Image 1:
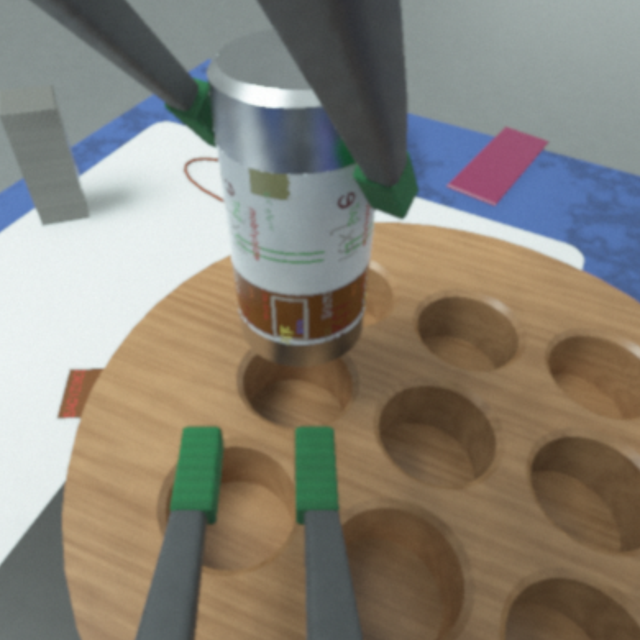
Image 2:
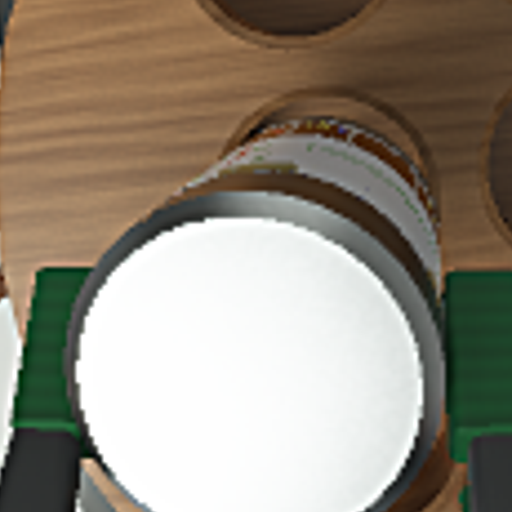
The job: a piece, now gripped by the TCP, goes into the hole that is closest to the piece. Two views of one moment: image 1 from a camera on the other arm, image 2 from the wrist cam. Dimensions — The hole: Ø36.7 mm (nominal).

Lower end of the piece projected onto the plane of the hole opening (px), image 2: [326, 201]

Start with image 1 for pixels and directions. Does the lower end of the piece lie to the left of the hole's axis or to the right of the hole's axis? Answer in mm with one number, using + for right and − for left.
0

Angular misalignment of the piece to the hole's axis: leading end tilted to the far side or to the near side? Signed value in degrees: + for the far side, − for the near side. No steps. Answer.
-1
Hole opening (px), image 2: [326, 201]
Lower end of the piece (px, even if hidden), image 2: [322, 229]

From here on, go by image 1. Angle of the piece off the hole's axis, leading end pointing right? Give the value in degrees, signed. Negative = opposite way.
4
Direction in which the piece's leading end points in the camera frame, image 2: [0.07, -0.12, 0.99]
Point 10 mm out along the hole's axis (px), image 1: [299, 358]
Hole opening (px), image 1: [298, 377]
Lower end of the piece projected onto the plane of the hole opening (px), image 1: [298, 377]
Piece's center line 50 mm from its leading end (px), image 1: [299, 167]
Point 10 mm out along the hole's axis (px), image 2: [325, 211]
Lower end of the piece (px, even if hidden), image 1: [301, 325]
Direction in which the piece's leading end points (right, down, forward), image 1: [0.02, 0.66, 0.75]
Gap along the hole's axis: 25 mm
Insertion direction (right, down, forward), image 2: [0.00, -0.11, 0.99]

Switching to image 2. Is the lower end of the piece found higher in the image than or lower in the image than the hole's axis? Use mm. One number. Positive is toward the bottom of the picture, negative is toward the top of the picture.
0
